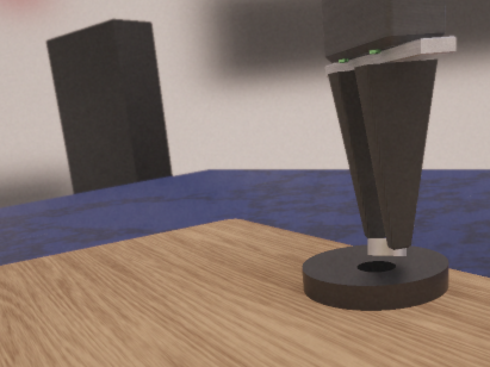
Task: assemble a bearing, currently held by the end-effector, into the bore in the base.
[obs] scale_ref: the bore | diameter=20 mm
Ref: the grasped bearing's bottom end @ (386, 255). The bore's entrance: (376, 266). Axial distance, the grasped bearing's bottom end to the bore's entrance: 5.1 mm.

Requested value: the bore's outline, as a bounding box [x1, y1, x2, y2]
[356, 260, 396, 272]

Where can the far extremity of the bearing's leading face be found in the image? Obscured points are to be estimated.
(386, 255)

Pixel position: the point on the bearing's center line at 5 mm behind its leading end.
(387, 245)

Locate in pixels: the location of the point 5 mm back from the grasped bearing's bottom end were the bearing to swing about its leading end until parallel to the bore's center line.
(386, 246)

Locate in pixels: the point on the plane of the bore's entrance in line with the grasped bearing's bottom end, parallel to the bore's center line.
(387, 265)

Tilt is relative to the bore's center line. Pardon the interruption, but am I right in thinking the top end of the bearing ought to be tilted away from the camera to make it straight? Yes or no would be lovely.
No

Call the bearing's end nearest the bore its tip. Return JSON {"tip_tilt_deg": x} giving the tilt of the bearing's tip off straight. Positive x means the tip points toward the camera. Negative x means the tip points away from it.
{"tip_tilt_deg": 16}

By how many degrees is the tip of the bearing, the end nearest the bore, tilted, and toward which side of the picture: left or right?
4° to the left

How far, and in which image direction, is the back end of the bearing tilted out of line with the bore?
4° to the right

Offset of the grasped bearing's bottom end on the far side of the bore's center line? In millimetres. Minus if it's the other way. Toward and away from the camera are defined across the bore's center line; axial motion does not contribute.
+2
